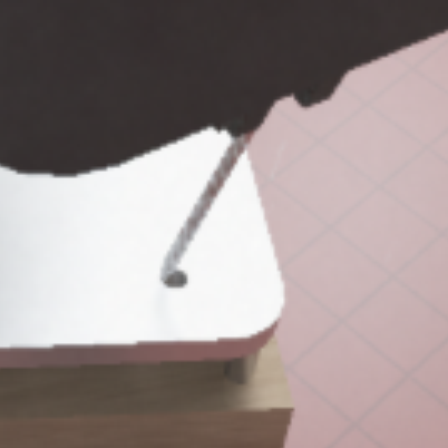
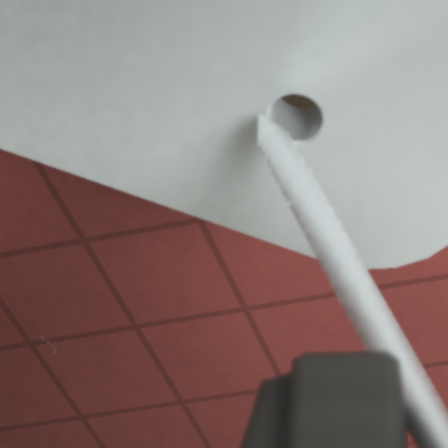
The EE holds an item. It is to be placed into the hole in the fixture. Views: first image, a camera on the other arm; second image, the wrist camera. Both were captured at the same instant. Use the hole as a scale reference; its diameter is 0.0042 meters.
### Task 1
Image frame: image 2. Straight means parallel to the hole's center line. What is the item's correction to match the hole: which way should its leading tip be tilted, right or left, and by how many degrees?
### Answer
Right, 21 degrees
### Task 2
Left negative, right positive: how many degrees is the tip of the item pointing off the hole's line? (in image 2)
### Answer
-21°
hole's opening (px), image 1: (174, 278)
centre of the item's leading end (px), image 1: (159, 282)
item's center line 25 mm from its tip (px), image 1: (228, 161)
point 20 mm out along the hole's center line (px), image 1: (189, 191)
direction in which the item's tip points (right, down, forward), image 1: [-0.35, 0.78, 0.51]
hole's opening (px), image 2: (295, 119)
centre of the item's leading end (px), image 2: (260, 116)
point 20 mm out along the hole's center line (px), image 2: (267, 275)
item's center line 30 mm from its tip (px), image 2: (392, 356)
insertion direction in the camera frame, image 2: [-0.02, -0.64, 0.77]
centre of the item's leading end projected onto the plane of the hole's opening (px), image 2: (260, 115)
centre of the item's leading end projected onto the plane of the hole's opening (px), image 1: (159, 282)
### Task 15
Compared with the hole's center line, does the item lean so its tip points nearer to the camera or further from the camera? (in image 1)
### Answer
nearer
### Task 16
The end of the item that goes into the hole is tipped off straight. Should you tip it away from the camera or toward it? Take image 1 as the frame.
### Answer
away
